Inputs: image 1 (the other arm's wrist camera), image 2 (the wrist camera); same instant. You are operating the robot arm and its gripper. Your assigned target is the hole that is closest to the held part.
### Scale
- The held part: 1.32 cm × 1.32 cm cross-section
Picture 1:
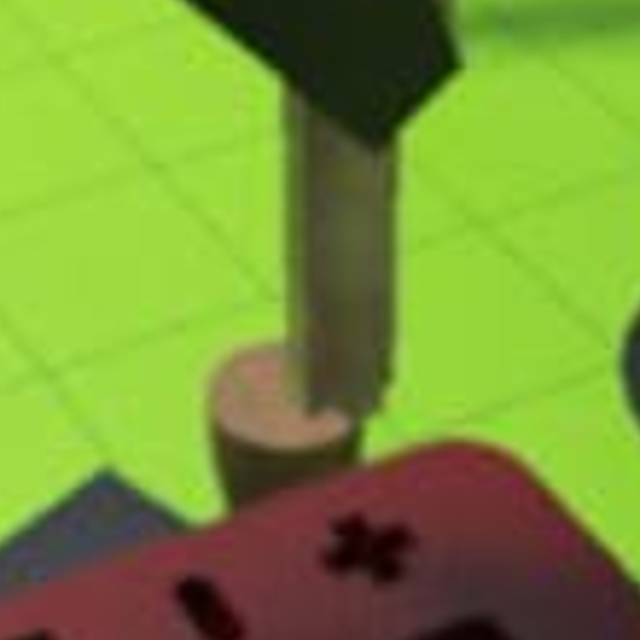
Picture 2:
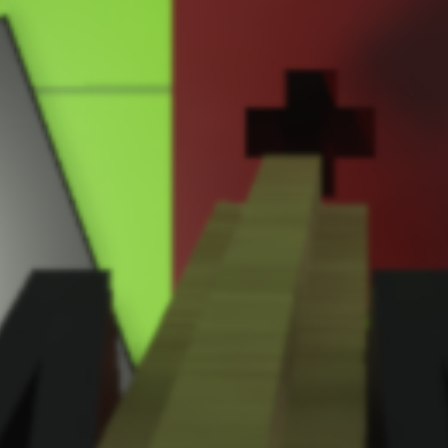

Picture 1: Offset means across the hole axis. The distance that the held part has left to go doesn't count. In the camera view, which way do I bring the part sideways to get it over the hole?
To the right
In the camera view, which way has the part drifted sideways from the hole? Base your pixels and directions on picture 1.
To the left
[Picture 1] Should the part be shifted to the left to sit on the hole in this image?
No
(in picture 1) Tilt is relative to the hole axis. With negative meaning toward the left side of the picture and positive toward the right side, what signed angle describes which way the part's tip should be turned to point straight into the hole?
-3°
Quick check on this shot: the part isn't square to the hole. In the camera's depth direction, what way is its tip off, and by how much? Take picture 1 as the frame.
Toward the camera, 4°
